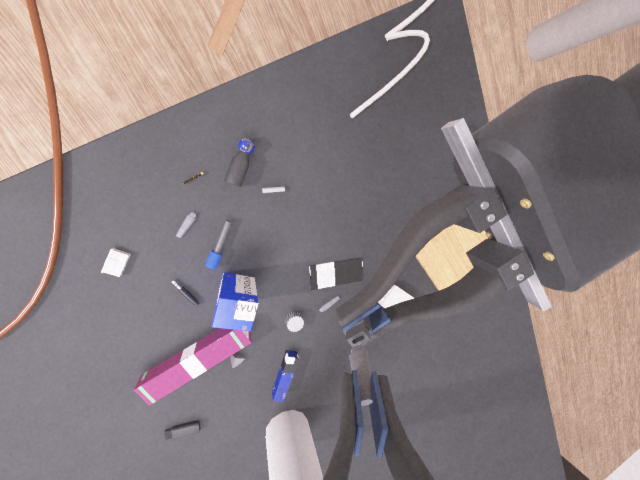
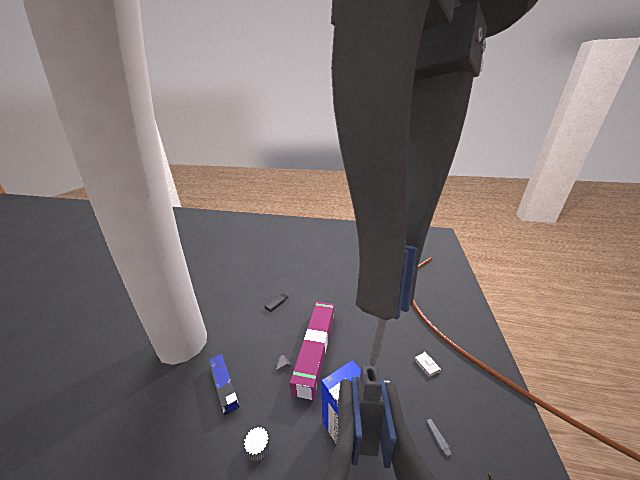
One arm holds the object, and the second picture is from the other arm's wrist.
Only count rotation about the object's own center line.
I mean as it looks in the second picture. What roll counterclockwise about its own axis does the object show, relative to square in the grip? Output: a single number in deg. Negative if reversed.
23
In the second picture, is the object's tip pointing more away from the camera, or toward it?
away
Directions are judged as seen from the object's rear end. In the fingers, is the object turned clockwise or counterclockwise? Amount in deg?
23° counterclockwise
